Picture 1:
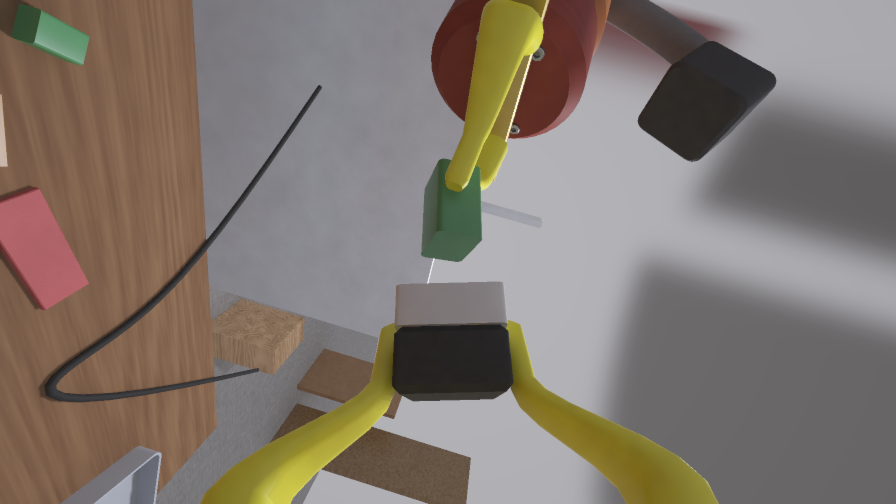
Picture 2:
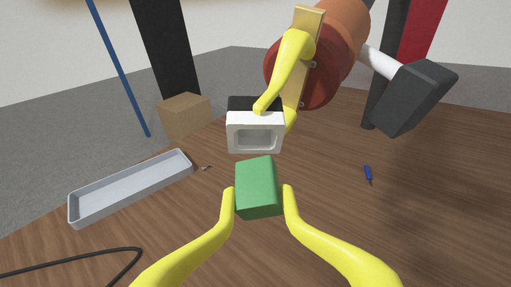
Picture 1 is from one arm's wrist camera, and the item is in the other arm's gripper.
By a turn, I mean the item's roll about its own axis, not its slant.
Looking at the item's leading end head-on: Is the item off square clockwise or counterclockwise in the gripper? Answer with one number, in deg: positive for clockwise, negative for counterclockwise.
16

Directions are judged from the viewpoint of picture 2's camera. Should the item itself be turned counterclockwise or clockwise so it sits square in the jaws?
Clockwise

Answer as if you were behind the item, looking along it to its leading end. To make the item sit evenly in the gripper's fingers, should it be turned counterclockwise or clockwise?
Clockwise
